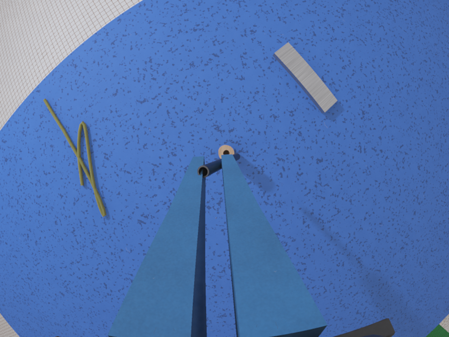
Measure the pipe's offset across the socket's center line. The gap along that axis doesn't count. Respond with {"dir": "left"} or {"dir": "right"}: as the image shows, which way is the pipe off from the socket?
{"dir": "right"}

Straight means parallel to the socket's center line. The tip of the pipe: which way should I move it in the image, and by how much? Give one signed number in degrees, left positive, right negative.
14°

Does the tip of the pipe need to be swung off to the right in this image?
No.

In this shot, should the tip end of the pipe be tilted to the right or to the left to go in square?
It should be tilted to the left.

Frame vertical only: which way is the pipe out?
Toward the bottom
